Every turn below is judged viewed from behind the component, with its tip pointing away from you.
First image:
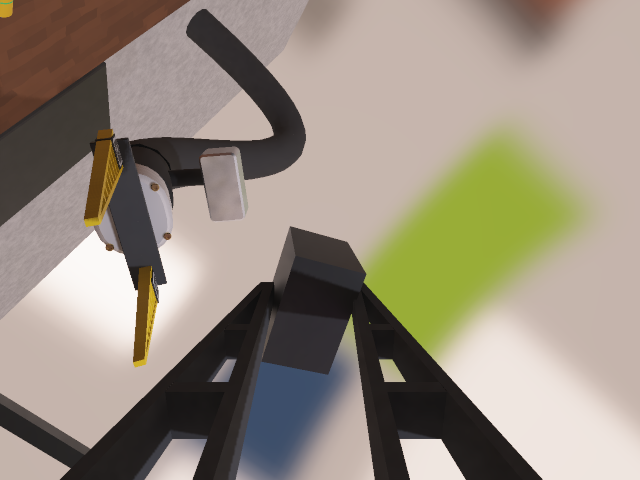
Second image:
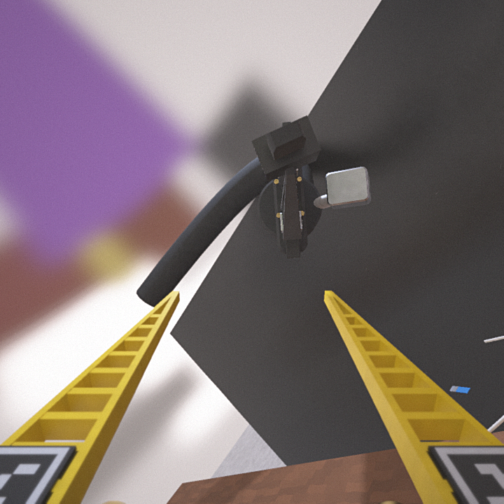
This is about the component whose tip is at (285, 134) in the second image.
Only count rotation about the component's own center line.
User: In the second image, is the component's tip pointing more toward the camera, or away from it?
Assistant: toward
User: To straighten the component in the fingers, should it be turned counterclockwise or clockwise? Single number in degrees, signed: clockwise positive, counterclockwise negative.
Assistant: -18
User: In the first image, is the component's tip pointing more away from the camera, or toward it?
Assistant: away
